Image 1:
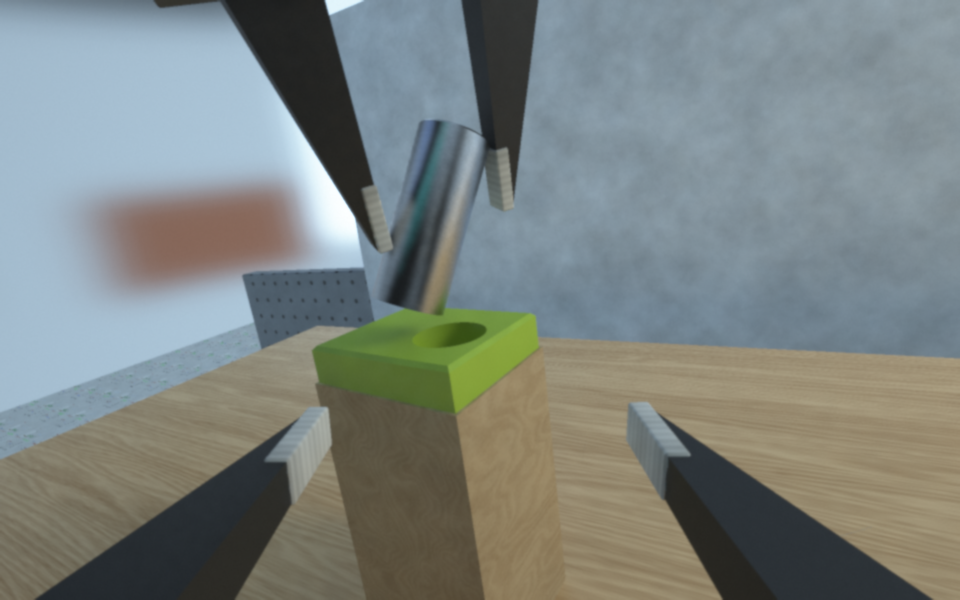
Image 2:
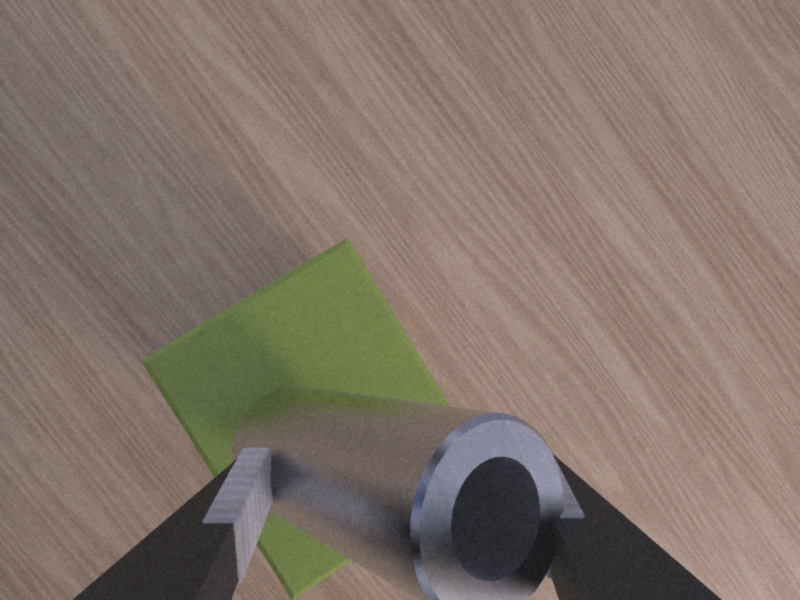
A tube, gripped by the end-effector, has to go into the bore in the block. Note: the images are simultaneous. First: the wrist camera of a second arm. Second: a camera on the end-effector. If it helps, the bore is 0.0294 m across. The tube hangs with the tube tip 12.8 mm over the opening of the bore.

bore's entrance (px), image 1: [449, 334]
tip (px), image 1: [407, 305]
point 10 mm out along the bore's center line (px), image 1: [445, 309]
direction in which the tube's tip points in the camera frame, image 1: [-0.27, 0.96, 0.03]
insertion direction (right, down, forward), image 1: [0.13, 0.96, 0.24]
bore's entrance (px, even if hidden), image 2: [342, 472]
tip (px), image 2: [292, 448]
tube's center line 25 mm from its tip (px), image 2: [344, 466]
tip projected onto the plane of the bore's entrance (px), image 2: [293, 438]
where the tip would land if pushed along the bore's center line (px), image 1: [413, 336]
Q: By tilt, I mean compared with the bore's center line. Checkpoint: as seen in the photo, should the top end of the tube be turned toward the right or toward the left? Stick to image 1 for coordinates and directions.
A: left
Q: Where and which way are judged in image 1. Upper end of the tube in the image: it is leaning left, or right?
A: right
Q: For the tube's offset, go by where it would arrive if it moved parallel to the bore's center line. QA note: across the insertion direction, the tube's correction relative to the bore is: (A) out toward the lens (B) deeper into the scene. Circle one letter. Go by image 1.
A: A
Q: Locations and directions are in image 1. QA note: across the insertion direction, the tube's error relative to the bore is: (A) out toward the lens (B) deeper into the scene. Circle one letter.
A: B
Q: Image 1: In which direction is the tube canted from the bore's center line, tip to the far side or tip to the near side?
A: near side
